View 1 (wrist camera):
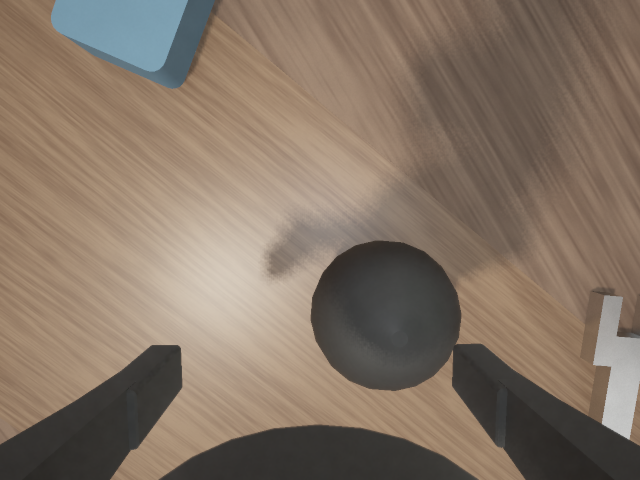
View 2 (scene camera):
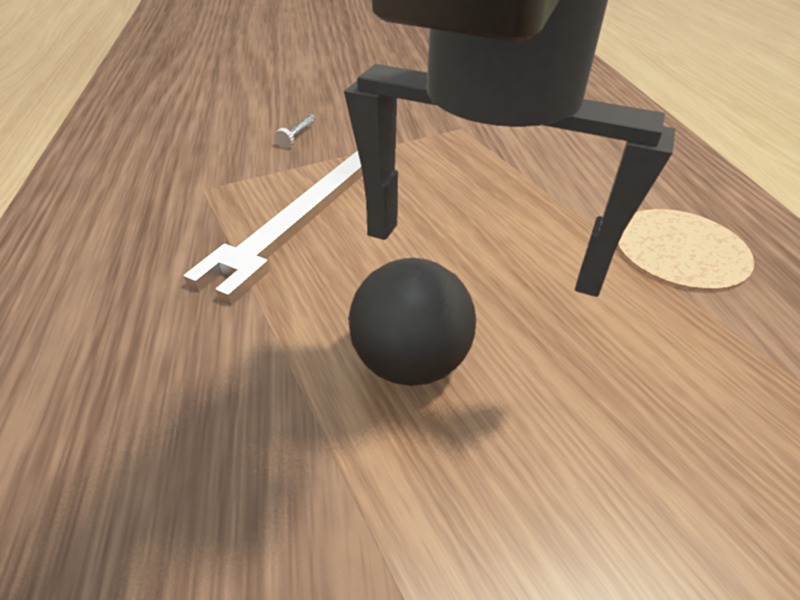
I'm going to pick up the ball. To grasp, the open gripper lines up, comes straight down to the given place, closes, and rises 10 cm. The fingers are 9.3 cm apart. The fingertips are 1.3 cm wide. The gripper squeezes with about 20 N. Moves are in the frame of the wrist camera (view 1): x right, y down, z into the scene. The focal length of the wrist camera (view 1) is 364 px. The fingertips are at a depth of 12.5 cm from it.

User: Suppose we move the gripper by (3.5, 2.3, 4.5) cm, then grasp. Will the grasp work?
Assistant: No.

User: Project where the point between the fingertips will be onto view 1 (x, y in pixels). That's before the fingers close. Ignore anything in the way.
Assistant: (393, 381)

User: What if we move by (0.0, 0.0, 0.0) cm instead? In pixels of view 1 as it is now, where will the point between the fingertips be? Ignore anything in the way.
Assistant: (317, 366)

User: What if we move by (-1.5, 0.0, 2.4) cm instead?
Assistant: (280, 346)

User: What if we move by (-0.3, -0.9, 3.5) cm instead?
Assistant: (311, 317)

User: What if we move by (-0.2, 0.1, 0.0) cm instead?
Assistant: (311, 370)

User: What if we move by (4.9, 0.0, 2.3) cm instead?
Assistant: (438, 347)

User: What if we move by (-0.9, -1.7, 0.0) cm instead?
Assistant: (292, 317)

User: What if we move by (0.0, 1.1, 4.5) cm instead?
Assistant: (318, 356)

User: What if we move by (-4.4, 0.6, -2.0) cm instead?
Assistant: (165, 413)
